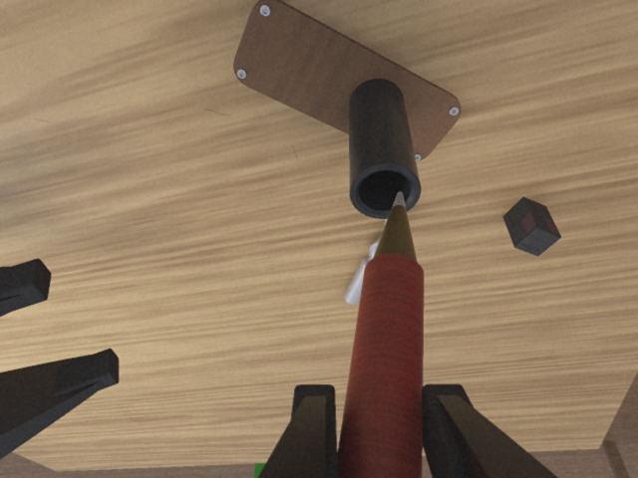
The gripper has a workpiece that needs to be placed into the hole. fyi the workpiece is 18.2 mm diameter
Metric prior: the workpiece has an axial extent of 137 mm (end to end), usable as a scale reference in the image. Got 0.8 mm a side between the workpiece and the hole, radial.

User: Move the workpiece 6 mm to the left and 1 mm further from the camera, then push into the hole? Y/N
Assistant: No. Swing the workpiece's rear end 7.4° to the right and 2.7° further from the camera, pivoting on its leading end. Then make that move, and slide it straight in.
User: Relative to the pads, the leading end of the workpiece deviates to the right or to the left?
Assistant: Right
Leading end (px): (400, 193)
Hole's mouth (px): (384, 193)
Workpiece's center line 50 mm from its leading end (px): (391, 298)
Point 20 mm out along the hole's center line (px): (388, 230)
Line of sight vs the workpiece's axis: 37.7°
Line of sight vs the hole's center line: 39.7°
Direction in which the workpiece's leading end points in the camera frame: [0.18, -0.69, 0.70]
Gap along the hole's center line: 2 mm
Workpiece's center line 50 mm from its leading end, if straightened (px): (415, 303)
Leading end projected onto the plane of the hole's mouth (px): (399, 189)
